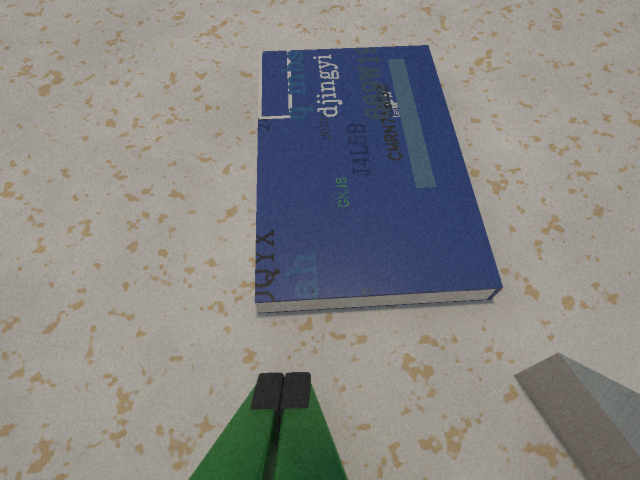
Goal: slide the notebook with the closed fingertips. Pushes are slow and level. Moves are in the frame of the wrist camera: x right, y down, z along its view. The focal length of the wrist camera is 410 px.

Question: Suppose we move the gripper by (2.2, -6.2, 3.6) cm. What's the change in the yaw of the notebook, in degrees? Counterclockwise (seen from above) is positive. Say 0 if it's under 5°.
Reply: 0
